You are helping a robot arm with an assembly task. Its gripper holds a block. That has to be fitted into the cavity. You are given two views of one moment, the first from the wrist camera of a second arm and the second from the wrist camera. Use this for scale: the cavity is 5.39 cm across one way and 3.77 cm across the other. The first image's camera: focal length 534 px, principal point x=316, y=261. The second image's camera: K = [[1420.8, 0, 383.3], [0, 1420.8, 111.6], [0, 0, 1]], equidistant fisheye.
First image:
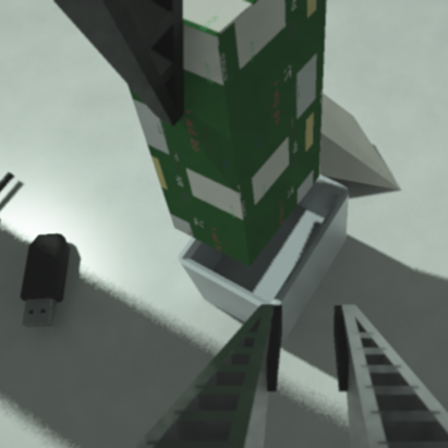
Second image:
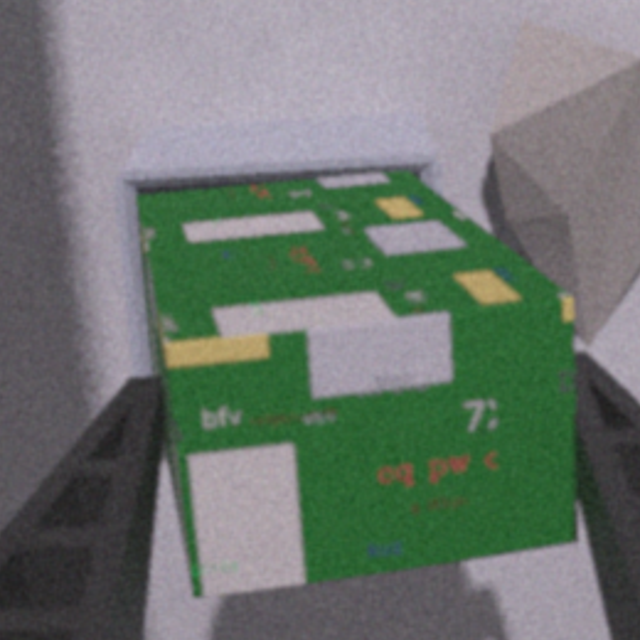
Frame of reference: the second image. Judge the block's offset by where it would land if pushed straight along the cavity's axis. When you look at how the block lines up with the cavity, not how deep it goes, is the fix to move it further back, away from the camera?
Yes

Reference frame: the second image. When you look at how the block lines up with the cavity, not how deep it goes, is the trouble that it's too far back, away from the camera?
No

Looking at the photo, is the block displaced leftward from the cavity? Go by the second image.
Yes

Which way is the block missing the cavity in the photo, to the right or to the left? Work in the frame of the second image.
It's missing it to the left.

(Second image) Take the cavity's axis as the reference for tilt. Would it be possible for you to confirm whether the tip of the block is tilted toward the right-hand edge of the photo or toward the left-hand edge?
It is tilted toward the left-hand edge.

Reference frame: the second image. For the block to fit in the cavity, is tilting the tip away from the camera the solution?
No

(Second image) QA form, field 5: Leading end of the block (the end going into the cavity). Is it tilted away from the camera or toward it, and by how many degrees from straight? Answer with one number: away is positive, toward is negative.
4°

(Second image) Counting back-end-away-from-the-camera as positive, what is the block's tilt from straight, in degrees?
-4 degrees
